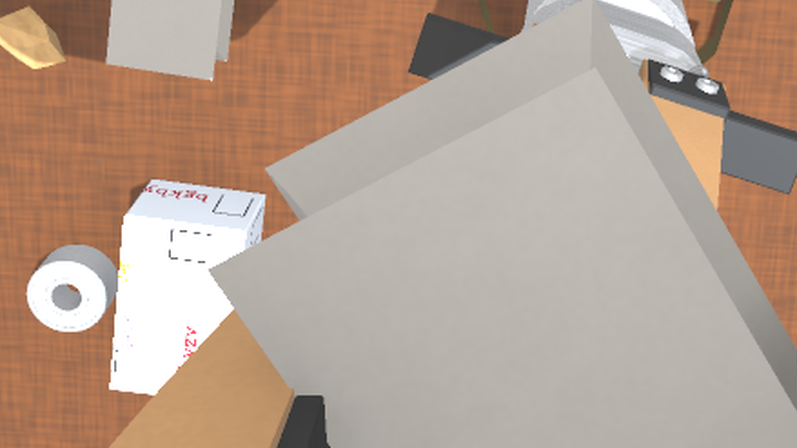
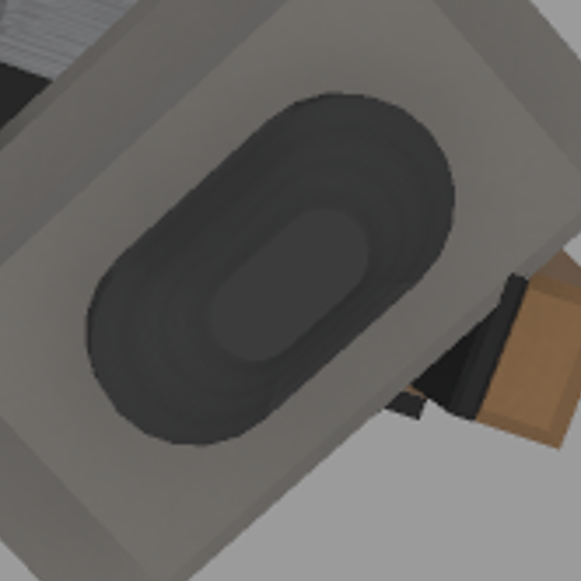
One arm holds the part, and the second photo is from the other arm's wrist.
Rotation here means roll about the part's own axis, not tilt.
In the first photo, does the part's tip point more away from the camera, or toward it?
Away
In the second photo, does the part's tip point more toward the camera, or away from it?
Toward
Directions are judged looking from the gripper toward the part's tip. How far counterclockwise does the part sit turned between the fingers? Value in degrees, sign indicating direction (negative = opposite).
+29
